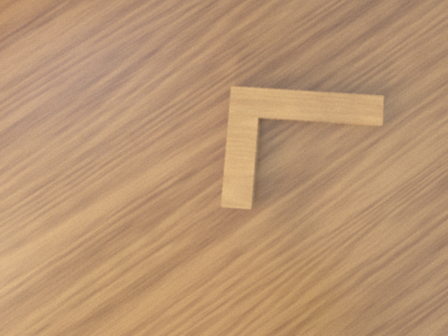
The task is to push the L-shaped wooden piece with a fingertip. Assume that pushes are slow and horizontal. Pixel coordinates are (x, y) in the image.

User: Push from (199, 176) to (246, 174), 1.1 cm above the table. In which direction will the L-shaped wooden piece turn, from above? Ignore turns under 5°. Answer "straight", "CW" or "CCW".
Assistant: CCW

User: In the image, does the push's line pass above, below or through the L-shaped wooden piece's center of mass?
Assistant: Below it

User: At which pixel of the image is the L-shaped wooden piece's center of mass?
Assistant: (282, 126)

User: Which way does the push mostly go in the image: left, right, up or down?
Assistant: right
